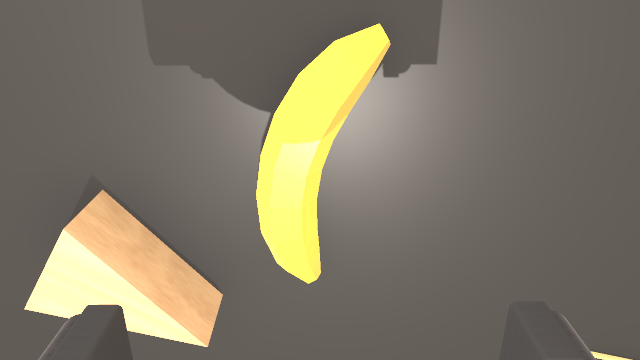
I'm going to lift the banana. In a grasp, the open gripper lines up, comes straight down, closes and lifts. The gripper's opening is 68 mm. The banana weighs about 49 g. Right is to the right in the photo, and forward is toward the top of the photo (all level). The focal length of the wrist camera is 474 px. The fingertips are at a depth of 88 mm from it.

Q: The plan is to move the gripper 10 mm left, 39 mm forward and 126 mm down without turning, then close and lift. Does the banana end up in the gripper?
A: No
